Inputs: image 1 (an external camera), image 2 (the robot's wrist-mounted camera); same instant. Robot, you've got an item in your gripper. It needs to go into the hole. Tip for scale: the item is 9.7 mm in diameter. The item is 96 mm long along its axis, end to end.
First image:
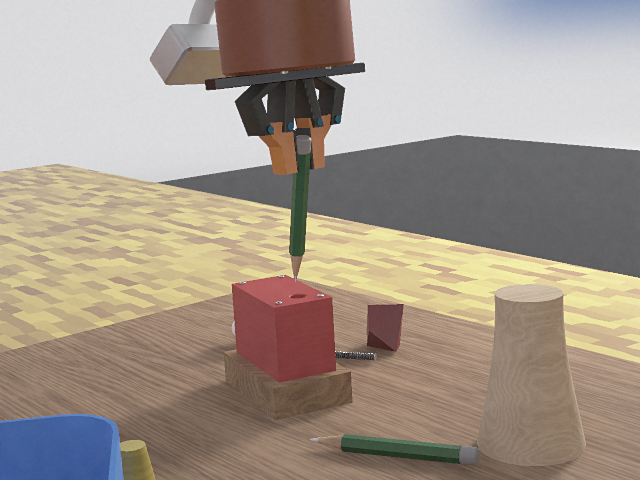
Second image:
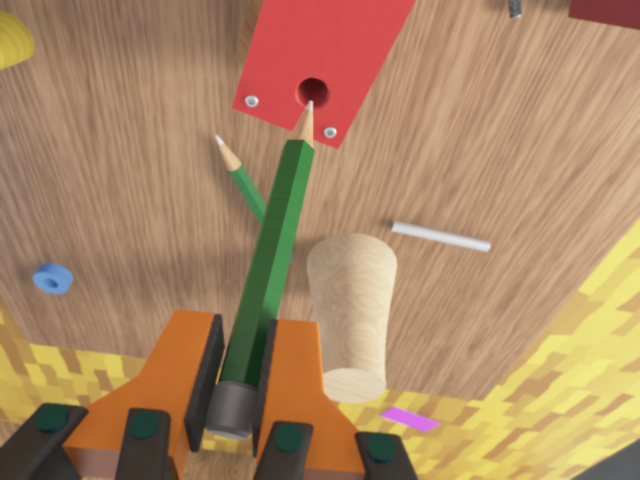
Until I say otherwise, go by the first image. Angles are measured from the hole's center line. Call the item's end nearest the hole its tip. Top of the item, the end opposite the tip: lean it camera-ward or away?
Away
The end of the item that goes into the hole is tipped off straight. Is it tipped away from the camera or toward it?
away
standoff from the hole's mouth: 8.9 mm
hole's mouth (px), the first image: [298, 296]
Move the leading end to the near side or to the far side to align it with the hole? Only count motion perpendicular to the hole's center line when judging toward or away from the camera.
near side
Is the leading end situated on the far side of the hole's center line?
yes
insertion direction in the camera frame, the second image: [0.06, -0.70, 0.72]
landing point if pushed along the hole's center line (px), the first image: [296, 295]
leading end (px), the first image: [295, 281]
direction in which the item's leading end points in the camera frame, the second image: [0.17, -0.84, 0.51]
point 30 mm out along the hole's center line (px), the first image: [295, 248]
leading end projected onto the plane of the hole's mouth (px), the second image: [312, 88]
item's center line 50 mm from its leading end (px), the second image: [275, 240]
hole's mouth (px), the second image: [312, 93]
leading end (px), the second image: [310, 101]
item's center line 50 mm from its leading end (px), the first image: [299, 208]
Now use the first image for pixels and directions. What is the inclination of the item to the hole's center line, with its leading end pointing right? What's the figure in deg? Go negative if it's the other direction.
-6
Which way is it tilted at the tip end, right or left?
left
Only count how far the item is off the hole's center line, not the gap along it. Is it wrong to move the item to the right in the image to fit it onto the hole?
No
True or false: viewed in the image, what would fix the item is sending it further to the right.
True
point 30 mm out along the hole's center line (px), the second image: [305, 144]
